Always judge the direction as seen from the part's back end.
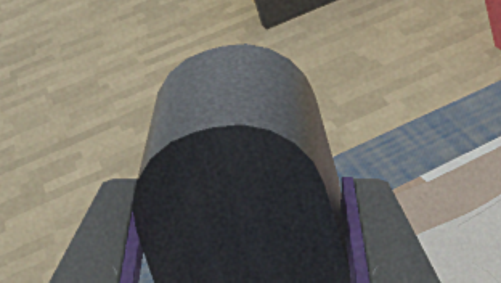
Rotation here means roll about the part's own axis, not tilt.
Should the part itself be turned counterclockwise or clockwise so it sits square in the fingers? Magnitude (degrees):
15 deg clockwise
